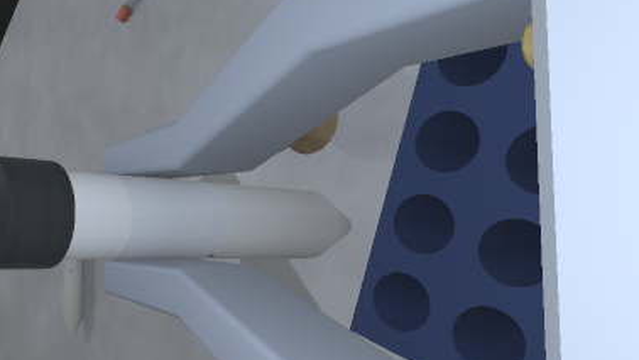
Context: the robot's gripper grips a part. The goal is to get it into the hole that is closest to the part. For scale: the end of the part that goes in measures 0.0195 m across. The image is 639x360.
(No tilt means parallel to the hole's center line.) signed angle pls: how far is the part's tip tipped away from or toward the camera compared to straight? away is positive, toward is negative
+2.5°
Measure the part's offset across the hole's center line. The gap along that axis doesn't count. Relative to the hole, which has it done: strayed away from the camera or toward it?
toward
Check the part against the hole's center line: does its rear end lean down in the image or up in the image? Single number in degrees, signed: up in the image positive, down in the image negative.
1.3
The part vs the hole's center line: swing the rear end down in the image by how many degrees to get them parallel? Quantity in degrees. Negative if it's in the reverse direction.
1.3
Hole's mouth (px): (422, 224)
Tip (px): (344, 225)
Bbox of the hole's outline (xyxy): [393, 194, 454, 254]
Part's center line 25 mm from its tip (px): (289, 223)
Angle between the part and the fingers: 85.6°
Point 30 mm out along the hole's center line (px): (366, 224)
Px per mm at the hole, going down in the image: 2.9
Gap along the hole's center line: 45 mm
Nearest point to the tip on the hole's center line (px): (334, 223)
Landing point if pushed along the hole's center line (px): (432, 225)
